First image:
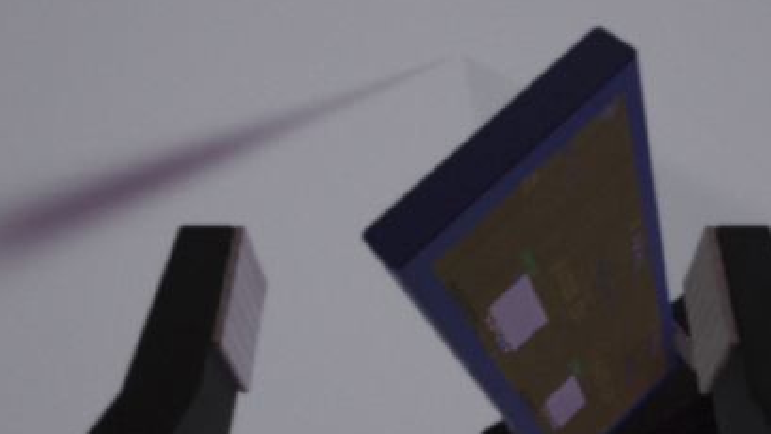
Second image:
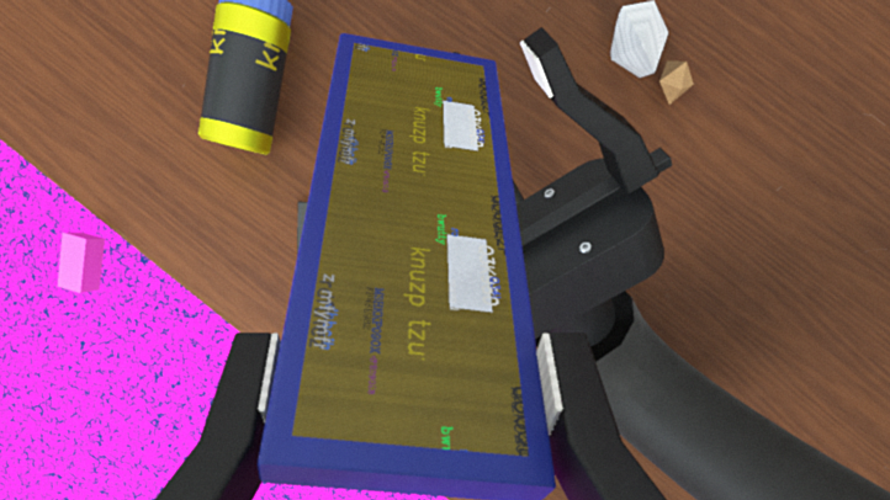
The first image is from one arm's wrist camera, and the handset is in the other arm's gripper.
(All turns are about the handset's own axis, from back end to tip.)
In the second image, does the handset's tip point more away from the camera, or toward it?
away
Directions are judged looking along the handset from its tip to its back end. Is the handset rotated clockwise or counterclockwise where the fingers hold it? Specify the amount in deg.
counterclockwise, 10°
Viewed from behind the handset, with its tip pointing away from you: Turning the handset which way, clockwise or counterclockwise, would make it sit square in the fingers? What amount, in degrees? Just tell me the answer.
counterclockwise, 10°
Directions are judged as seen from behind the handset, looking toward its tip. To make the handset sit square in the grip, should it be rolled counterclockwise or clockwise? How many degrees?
counterclockwise, 10°
